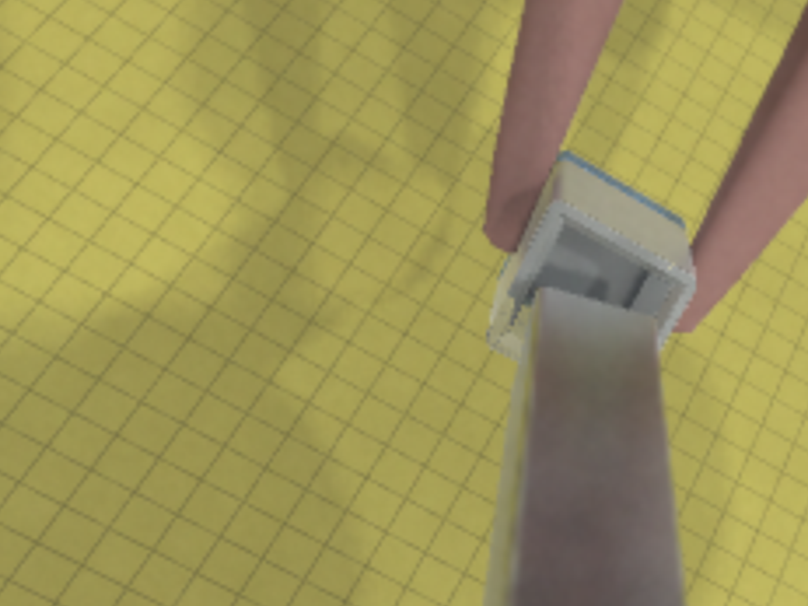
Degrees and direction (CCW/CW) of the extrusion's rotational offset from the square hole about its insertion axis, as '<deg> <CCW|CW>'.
13 CCW
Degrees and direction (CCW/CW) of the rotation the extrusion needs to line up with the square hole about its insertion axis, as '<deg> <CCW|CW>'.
13 CW
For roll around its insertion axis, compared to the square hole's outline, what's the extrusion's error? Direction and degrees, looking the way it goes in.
Counterclockwise 13°
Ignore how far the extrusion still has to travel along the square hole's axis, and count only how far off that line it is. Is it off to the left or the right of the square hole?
left
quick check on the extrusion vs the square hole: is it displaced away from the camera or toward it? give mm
away from the camera, 2.0 mm
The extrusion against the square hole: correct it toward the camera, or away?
toward the camera
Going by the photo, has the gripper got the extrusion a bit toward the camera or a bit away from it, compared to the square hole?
A bit away from the camera, 2.0 mm.
